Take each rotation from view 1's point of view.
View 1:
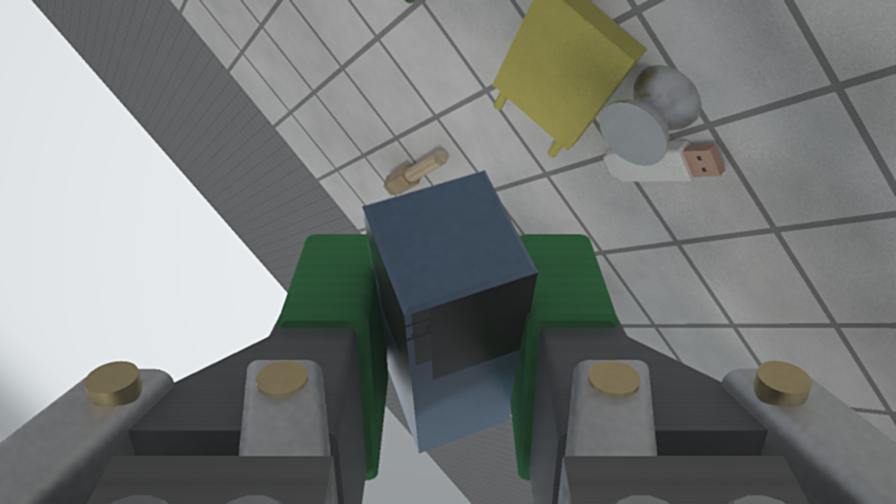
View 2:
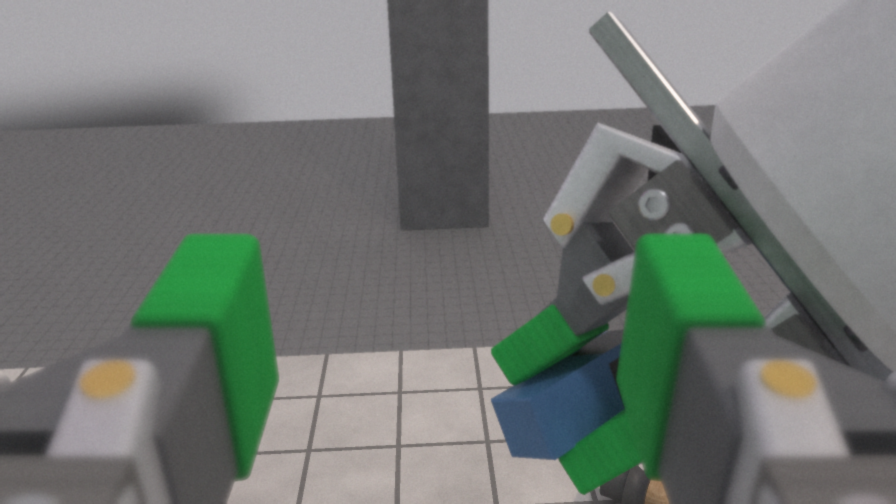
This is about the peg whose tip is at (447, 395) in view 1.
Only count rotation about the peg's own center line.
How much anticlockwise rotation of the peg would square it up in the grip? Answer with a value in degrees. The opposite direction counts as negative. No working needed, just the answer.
-21

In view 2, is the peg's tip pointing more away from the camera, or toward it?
Toward
